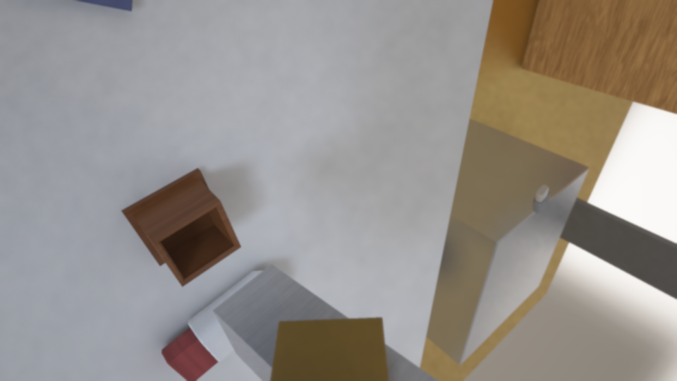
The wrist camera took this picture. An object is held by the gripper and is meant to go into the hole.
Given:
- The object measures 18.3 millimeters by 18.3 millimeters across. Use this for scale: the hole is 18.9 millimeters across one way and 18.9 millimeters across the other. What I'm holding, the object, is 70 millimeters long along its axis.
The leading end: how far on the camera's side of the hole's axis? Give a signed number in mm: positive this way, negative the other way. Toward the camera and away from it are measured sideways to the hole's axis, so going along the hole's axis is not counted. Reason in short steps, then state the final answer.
Leading end at (251, 307), hole at (200, 244)
Gap along the axis ≈ 32.6 mm
Pushed straight in, it lands at (197, 242)
Its miss has a component of 4.1 px towards the camera
Scale that way ≈ 2.33 px/mm
Offset = 4.1 / 2.33 = 1.8 mm
Answer: 1.8
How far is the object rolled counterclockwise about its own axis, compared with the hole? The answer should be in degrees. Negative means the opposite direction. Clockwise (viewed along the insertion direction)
-3
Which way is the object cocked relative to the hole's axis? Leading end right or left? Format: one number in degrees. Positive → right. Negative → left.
-7
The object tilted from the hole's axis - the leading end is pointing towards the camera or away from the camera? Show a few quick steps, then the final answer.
If it were straight, the object would be seen about 54° from end-on
It's seen about 49° from end-on
Its tail end leans 54 - 49 = 5° towards the camera, so its leading end points away from the camera
Answer: Away
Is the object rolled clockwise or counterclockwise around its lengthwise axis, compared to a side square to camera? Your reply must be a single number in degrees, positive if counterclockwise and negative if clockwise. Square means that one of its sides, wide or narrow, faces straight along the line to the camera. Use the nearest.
-16
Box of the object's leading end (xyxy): [215, 267, 282, 346]
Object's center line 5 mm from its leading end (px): (262, 316)
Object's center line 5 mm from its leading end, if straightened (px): (261, 319)
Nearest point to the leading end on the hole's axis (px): (255, 309)
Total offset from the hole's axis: 1.8 mm
